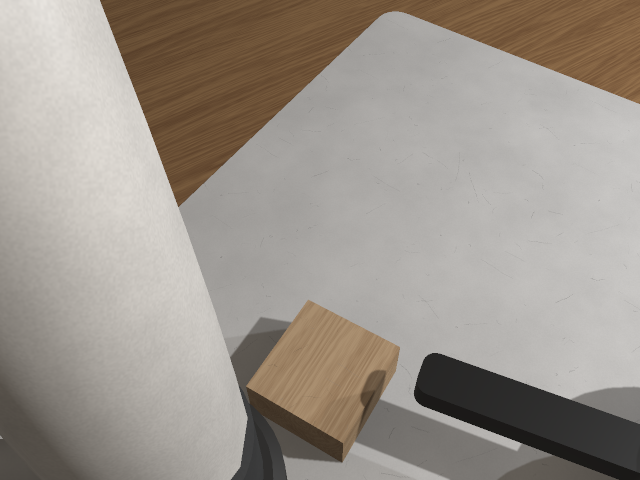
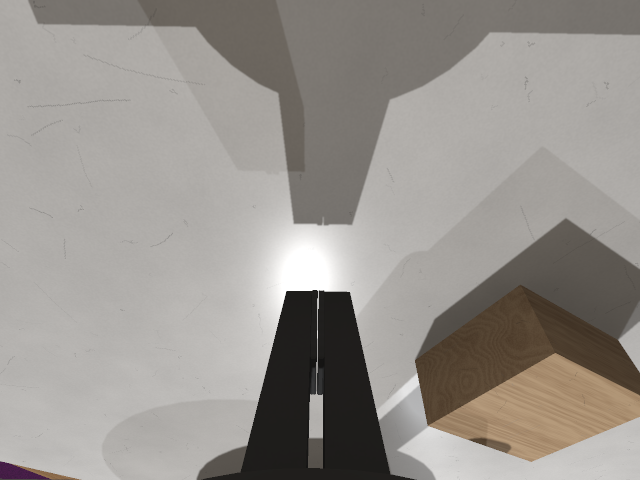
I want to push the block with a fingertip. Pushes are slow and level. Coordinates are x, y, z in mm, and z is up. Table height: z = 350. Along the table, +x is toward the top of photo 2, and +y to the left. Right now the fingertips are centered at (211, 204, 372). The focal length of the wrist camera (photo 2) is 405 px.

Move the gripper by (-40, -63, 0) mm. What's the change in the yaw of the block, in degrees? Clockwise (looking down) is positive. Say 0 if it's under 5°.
0
